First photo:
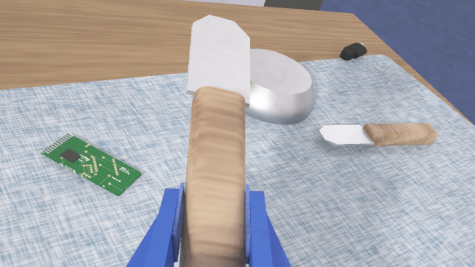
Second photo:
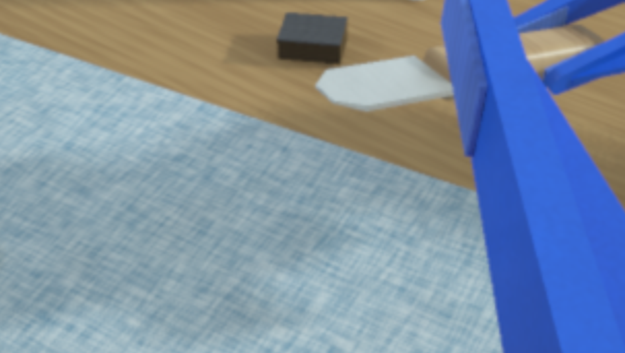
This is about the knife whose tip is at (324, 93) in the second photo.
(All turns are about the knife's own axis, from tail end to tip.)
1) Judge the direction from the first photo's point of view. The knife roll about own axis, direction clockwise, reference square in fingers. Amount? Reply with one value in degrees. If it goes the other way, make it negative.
15
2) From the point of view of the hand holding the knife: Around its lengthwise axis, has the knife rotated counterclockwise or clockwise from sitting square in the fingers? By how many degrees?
15 degrees clockwise
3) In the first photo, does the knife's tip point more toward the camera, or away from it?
away
